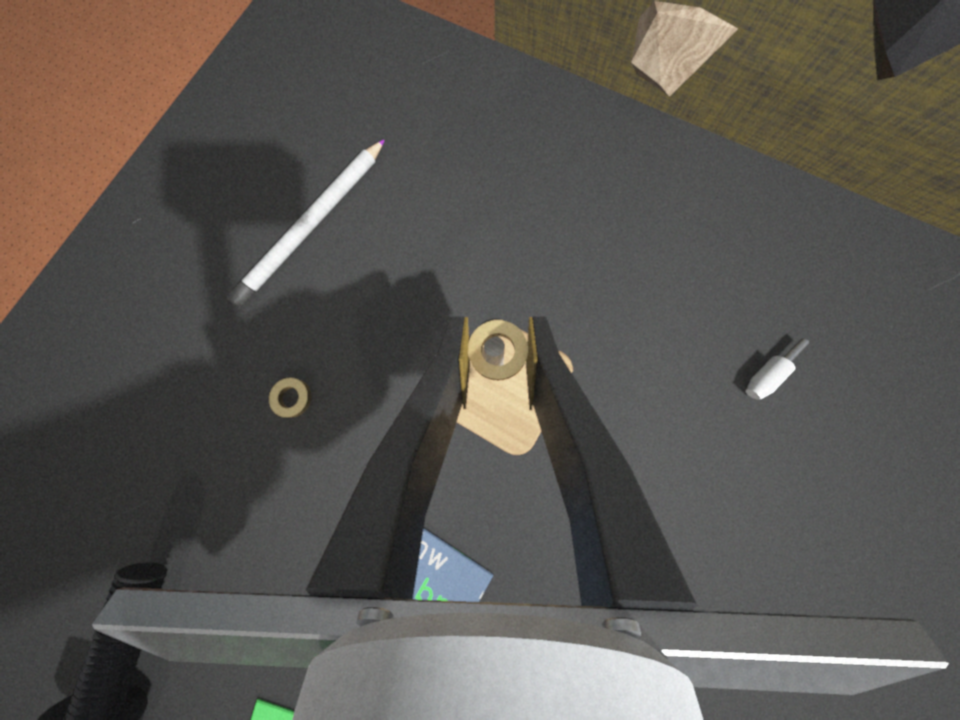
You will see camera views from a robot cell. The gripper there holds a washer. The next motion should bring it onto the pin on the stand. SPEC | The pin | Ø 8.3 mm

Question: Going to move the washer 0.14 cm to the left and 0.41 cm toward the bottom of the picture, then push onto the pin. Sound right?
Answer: Not yet. That move goes the wrong way. Move the washer 0.14 cm to the left and 0.41 cm toward the top of the picture. Then push it straight on.

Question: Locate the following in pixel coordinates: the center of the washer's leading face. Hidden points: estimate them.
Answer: (498, 352)

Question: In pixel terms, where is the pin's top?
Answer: (494, 346)

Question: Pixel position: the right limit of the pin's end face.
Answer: (505, 346)

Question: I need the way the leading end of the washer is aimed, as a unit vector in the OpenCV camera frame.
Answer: [0.07, 0.20, 0.98]

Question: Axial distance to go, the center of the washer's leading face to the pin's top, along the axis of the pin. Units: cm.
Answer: Hard to tell when looking along the axis: probably 0.30 to 1.90 cm. A side view would settle it.

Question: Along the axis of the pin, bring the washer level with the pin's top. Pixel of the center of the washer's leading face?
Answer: (498, 356)
